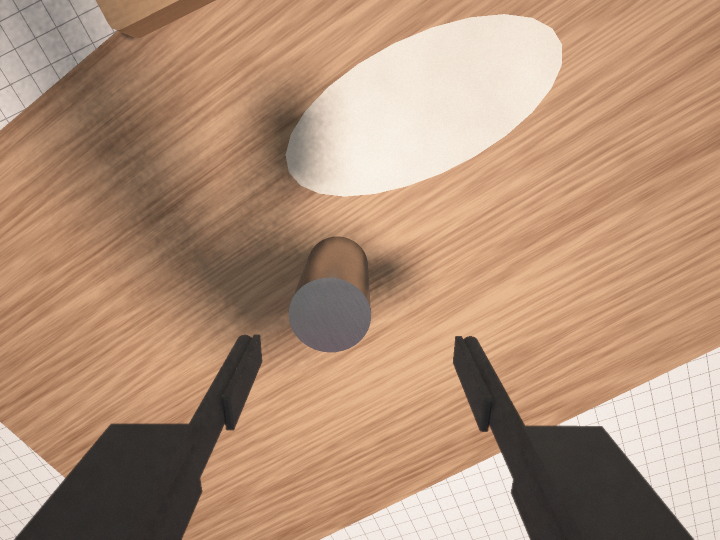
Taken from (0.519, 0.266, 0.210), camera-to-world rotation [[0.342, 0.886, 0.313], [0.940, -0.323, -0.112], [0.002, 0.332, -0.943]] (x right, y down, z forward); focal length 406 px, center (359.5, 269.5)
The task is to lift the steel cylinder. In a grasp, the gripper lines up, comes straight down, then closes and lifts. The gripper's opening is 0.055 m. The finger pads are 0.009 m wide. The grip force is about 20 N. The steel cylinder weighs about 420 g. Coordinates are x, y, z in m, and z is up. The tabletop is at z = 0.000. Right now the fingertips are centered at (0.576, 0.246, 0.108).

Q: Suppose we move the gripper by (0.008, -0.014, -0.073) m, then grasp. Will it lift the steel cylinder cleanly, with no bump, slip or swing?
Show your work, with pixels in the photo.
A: Open fingertips: (277, 290) and (394, 291)
Their height above the table: 0.034 m
Way in: clear.
The fingers overlap it by 0.028 m from their tips.
Width at the pads: 0.032 m
Once gripped, the pads press on it head-on.
Weight: about 420 g
Center of mass: (334, 287), 0.001 m horizontally from the middle of where it's gripped
The pads can hold that.
Answer: Yes.
